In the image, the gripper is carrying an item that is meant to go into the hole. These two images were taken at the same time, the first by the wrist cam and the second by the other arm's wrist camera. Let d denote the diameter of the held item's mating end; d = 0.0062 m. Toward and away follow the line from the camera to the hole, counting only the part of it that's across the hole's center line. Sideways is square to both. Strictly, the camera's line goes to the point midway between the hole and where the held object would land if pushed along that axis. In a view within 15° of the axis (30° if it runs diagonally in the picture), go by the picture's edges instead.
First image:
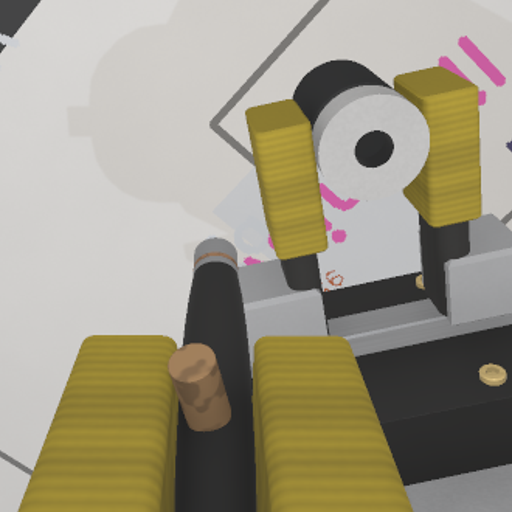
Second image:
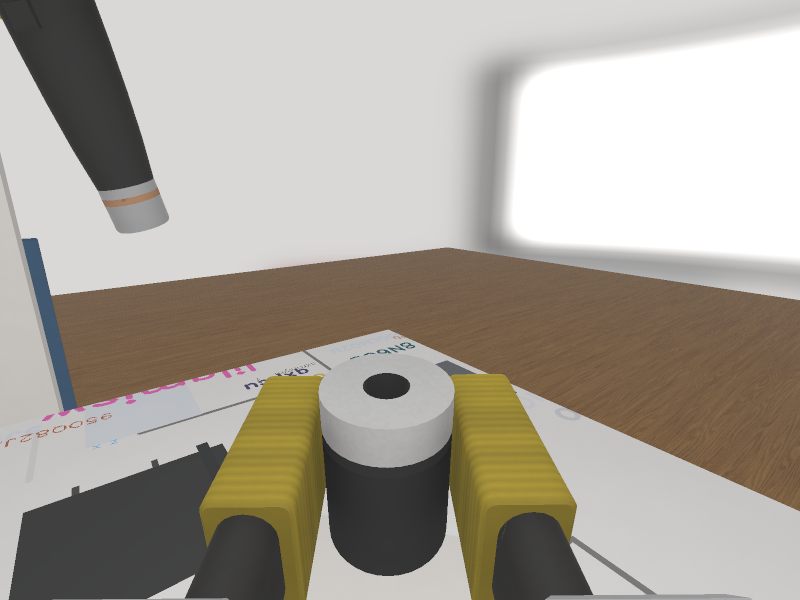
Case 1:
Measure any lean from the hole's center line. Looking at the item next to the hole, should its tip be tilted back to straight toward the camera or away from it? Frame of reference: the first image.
Its tip should be tilted back away from the camera.
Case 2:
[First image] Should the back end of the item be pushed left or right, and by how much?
Right, 8°
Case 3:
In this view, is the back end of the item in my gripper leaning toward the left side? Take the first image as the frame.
Yes
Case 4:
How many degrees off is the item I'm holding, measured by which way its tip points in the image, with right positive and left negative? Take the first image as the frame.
8°
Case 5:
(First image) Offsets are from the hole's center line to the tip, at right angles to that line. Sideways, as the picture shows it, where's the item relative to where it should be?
Too far left
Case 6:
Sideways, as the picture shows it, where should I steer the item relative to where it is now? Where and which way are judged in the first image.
Further right
